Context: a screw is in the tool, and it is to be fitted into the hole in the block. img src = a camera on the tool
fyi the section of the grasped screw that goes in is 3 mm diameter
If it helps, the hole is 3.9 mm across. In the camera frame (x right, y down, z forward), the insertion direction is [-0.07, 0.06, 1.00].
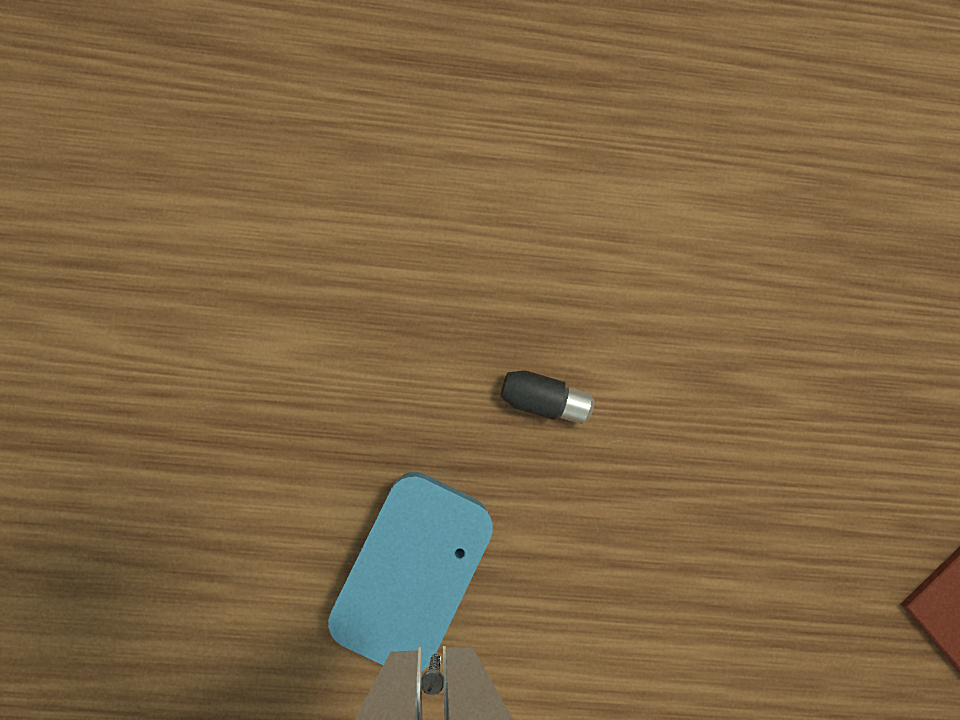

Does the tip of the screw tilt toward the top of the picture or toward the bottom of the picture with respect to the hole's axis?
down
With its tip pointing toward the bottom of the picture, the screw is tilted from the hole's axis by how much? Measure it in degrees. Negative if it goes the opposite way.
6
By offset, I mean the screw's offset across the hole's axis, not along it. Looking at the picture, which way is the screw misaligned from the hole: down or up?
Down
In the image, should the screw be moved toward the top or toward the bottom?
Top
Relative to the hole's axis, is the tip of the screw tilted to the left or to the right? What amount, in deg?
3 deg right
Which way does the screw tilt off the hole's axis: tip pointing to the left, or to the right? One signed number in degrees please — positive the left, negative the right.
-3
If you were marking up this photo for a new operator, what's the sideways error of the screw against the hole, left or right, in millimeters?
Left, 10 mm
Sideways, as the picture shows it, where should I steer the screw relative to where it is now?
Further right
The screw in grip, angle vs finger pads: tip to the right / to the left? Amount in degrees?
2 deg right
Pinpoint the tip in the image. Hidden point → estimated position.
[435, 658]
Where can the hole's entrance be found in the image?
[459, 553]
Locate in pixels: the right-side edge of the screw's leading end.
[441, 658]
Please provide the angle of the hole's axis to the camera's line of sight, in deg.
13
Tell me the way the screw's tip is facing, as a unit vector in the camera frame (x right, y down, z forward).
[-0.03, 0.16, 0.99]
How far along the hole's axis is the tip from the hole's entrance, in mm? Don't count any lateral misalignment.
Unclear when looking along the axis: roughly 74 to 104 mm. A look from the side would settle it.
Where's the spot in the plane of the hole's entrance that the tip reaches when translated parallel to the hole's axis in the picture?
[434, 580]
